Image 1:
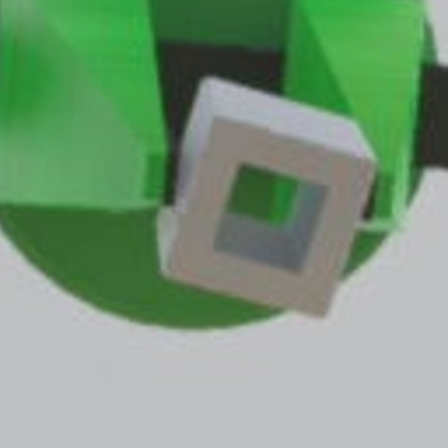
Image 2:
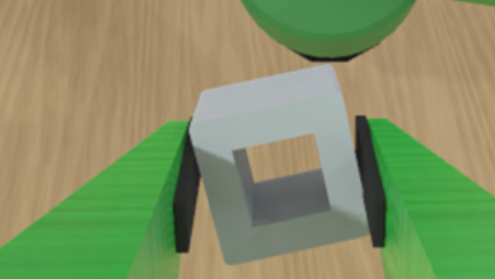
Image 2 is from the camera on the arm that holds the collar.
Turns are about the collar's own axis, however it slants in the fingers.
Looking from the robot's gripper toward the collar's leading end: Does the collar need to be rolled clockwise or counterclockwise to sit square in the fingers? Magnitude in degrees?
12° clockwise
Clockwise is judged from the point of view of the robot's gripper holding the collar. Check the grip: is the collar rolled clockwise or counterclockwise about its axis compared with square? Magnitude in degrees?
12° counterclockwise
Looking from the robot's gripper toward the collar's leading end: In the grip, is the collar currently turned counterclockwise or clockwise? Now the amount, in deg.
12° counterclockwise
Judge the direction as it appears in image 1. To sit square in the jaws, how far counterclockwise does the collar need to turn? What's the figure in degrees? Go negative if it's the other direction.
12
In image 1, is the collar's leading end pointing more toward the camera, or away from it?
Toward
